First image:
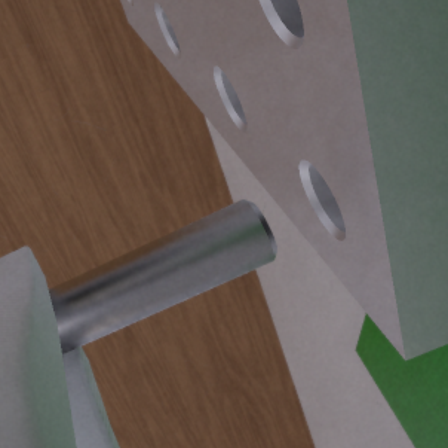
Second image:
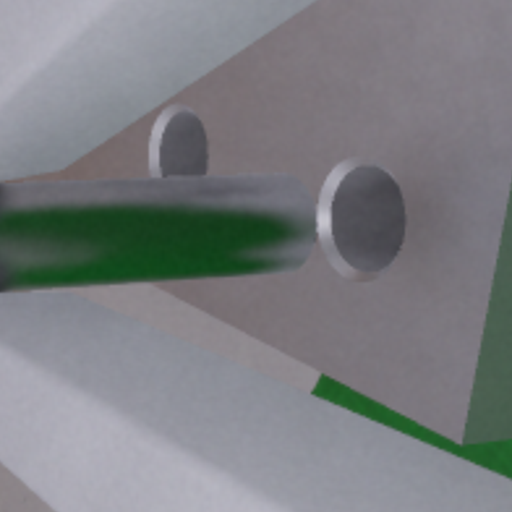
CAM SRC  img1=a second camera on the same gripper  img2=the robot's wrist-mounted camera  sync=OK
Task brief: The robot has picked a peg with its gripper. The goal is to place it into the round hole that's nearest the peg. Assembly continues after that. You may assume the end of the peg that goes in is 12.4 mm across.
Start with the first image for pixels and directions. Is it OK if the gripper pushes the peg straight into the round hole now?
Yes. It's lined up and straight, so push it straight in.
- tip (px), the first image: (263, 227)
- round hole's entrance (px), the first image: (321, 200)
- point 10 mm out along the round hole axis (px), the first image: (267, 224)
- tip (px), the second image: (290, 222)
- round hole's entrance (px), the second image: (359, 219)
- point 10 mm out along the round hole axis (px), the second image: (294, 222)
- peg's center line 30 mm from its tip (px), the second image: (76, 233)
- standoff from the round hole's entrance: 10.8 mm
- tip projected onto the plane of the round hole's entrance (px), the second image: (361, 219)
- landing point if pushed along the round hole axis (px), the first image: (322, 200)
